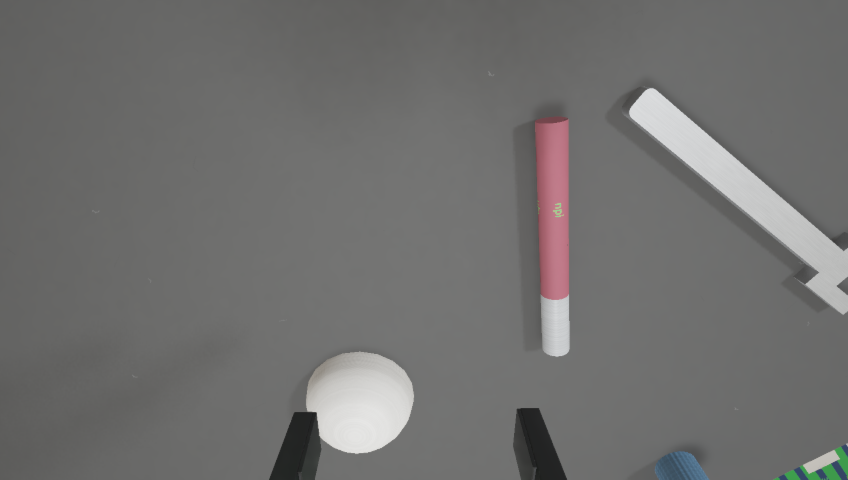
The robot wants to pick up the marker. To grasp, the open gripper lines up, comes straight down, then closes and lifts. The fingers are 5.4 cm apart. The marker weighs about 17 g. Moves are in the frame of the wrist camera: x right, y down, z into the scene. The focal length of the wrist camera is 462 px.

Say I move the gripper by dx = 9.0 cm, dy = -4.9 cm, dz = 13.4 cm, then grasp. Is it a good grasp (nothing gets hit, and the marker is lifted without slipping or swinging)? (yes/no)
yes

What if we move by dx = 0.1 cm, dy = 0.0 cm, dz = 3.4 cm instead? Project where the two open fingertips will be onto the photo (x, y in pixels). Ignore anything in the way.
[344, 390] and [498, 388]

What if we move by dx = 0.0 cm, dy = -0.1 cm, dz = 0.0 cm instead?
[319, 427] and [514, 424]
